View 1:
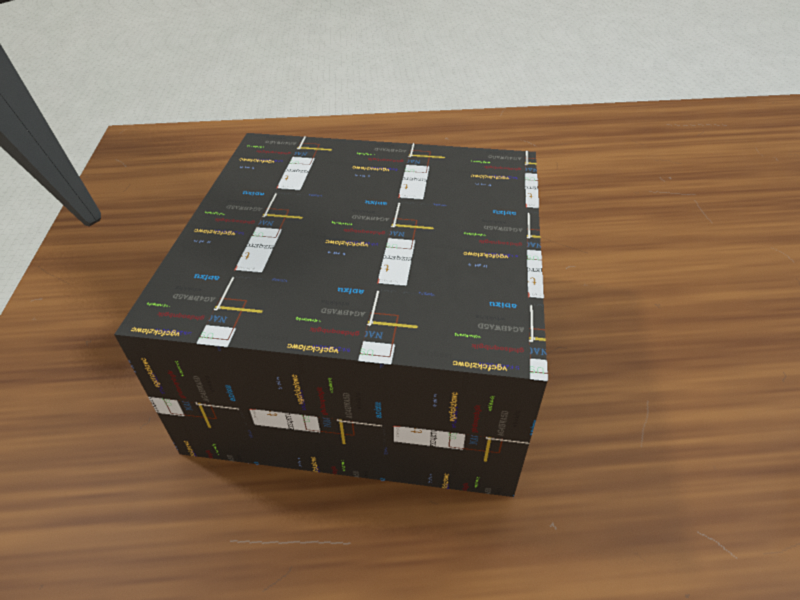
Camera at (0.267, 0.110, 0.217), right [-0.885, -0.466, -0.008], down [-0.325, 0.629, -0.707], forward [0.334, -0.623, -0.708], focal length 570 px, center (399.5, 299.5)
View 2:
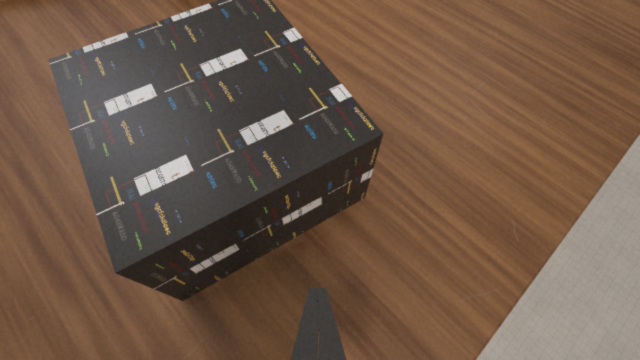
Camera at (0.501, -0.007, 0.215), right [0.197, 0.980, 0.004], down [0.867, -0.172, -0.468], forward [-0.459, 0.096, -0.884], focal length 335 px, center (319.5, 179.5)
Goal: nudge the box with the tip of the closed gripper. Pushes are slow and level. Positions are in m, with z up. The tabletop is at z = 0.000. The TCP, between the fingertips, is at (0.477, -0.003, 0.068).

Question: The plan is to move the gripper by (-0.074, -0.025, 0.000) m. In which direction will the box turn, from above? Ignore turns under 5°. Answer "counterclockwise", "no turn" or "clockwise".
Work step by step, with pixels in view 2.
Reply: The push goes from (317, 291) to (241, 154).
In view 2, it goes mostly up.
The center of mass is at (222, 135). Projected to the push's height, it's at (209, 105).
The push's line passes through the center of mass.
Pushing up, through the center of mass, slides it with almost no turn.
Answer: no turn
